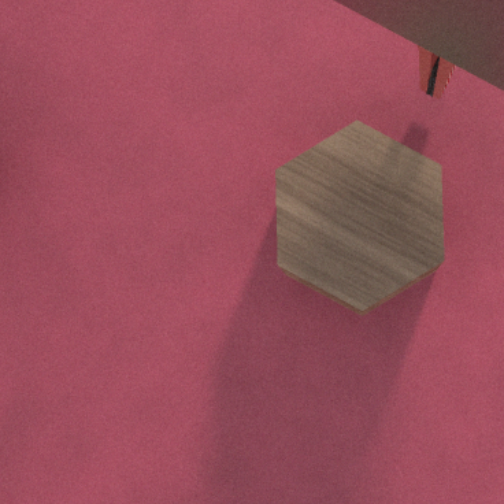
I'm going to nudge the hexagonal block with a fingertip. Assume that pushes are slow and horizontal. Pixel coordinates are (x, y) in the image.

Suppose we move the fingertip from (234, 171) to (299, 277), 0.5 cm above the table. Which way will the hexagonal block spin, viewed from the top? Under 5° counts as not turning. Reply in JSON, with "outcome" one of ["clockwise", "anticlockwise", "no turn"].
{"outcome": "anticlockwise"}

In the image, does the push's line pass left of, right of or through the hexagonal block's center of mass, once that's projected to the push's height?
Left of it

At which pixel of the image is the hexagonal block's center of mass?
(359, 222)

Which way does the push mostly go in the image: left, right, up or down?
down
